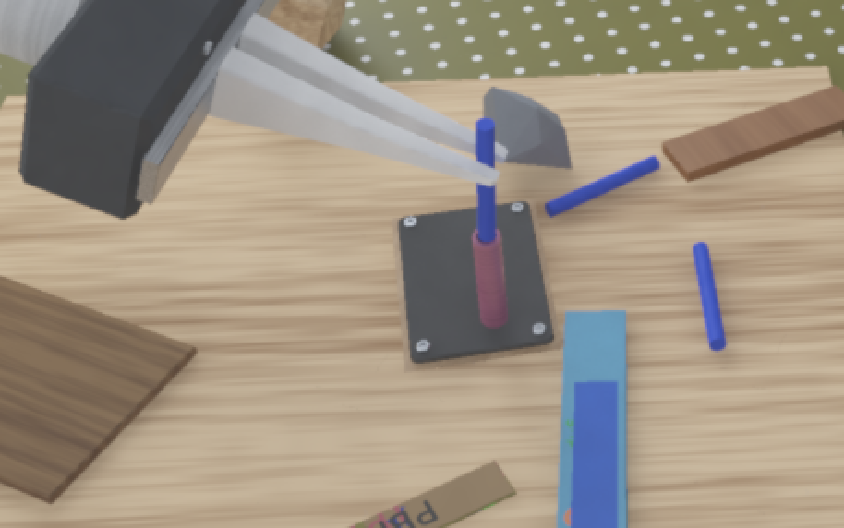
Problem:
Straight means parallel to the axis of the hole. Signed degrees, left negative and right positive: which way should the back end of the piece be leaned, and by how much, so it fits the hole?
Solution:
-3°
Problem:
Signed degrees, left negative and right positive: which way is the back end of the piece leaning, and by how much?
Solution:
+3°
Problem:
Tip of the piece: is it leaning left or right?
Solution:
Left.
